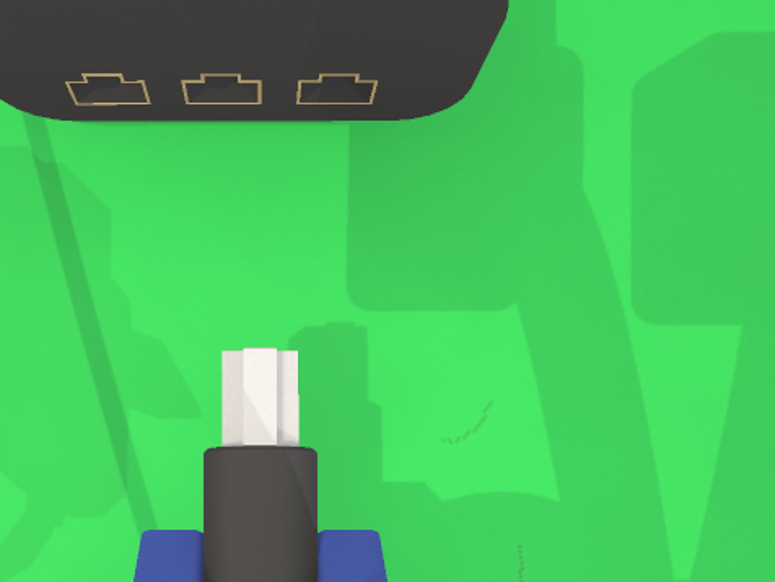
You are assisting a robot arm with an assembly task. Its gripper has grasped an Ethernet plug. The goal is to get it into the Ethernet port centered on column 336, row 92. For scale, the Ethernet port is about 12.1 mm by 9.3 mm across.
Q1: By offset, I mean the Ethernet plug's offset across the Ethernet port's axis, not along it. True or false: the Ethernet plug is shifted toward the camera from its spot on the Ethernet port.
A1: True
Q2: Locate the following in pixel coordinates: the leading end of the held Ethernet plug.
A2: [260, 354]
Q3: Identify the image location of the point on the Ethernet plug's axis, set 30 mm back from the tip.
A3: [260, 546]
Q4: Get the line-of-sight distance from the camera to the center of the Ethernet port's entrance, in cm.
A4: 15.7 cm
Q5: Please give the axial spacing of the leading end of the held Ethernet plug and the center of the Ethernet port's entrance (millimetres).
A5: 46.3 mm
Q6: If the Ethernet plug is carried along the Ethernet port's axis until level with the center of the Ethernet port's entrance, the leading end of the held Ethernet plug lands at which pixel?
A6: [260, 67]
